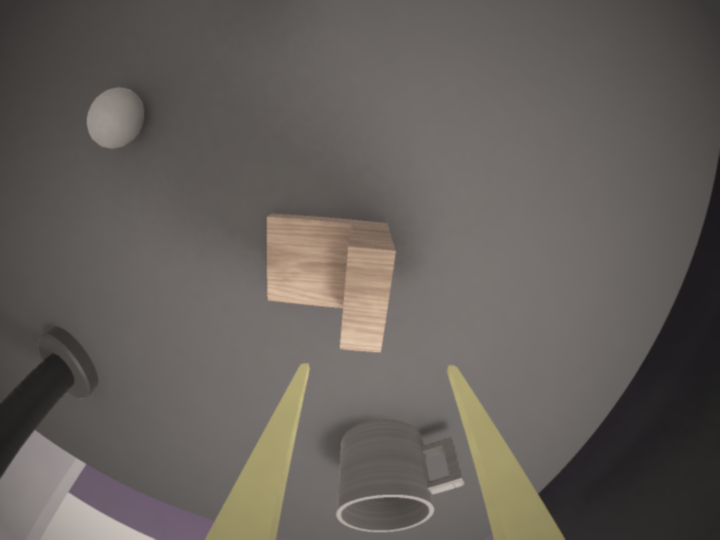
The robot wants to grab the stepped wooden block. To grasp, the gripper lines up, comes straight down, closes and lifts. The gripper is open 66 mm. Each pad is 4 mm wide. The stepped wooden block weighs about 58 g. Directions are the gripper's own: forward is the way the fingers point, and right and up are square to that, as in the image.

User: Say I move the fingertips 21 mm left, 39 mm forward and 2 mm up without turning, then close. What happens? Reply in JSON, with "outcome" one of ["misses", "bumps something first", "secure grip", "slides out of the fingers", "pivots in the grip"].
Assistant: {"outcome": "secure grip"}

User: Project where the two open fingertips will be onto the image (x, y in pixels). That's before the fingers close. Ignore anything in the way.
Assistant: [283, 319] and [398, 323]
